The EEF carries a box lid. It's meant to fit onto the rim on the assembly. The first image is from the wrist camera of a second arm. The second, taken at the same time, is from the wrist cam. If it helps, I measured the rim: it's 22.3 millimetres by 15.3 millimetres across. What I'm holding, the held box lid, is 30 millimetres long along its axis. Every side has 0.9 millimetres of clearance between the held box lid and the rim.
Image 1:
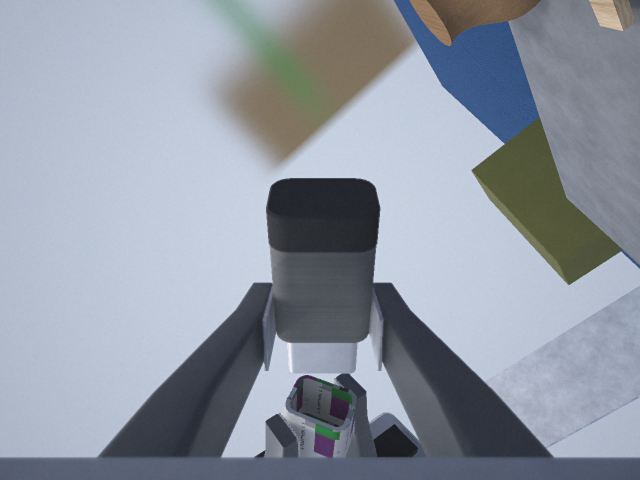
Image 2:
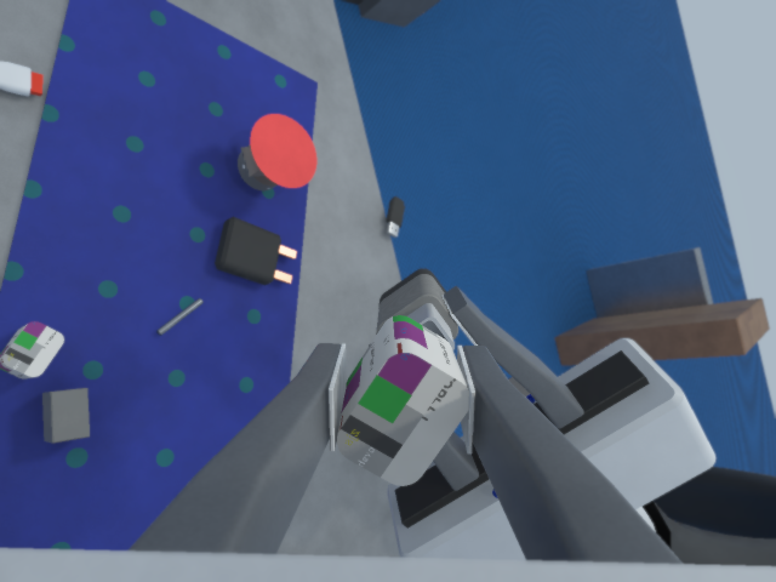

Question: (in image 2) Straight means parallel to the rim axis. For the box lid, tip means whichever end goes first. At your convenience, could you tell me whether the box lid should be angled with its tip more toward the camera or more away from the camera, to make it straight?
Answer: Toward

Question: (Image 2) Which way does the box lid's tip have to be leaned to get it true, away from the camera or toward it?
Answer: Toward

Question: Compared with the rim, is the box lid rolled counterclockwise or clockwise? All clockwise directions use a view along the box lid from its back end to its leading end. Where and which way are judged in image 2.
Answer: Counterclockwise

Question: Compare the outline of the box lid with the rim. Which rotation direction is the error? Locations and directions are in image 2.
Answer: Counterclockwise

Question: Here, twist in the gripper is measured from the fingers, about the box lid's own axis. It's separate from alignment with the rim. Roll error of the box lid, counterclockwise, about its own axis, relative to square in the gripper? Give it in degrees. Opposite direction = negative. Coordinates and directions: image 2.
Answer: -32

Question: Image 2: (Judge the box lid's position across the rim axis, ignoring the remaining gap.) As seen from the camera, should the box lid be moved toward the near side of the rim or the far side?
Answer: far

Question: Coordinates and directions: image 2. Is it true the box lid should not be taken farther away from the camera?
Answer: No
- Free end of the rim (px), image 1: [322, 355]
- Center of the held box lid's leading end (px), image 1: [321, 401]
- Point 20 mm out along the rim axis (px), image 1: [322, 392]
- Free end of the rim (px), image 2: [419, 348]
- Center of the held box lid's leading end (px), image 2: [399, 370]
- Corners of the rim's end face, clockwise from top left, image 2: [380, 349], [432, 314], [457, 348], [405, 381]
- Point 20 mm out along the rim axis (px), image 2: [421, 371]
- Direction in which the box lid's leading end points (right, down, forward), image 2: [-0.01, -0.22, 0.98]
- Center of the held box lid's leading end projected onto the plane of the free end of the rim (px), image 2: [398, 320]
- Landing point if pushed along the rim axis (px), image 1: [321, 328]

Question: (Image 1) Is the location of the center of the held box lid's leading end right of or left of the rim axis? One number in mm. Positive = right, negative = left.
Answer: -0.3

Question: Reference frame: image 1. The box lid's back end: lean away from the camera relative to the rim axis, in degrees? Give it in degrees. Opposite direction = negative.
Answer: +1
